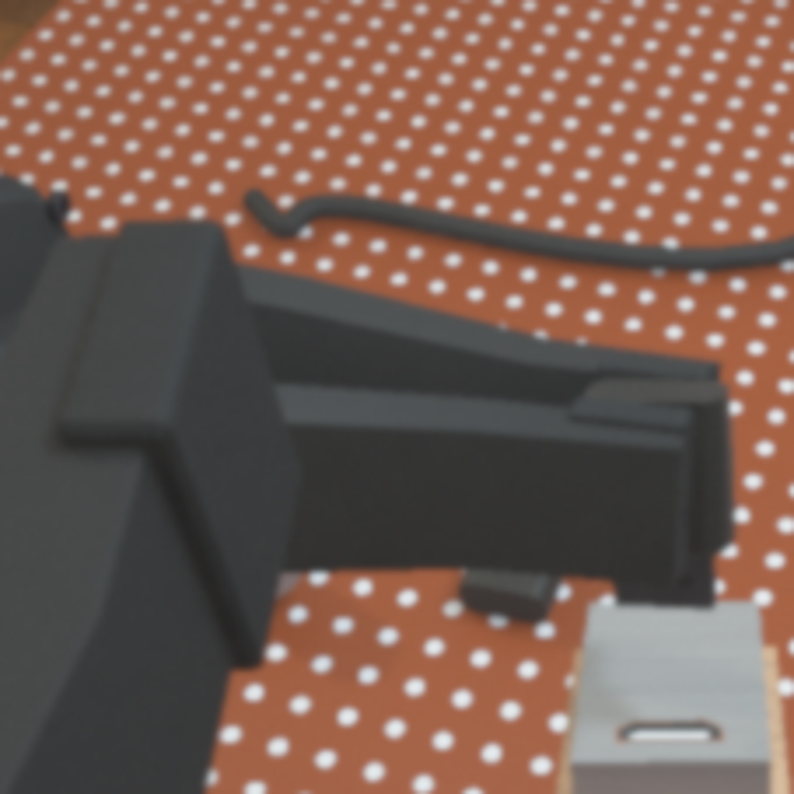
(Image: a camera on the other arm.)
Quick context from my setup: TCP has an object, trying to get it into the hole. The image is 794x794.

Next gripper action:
Tilt the object's rear end 3° toward the viewer, pivoting on its tip. Roll it 11° anticlockwise, as seen from its rear end. Then guide it straight in.
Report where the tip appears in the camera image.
[666, 602]
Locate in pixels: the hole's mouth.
[669, 730]
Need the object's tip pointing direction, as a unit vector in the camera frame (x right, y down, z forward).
[0.04, 0.94, 0.33]
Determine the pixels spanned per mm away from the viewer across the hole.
3.7
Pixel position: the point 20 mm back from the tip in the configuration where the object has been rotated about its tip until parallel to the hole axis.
[663, 468]
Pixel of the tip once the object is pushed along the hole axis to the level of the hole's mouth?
[669, 731]
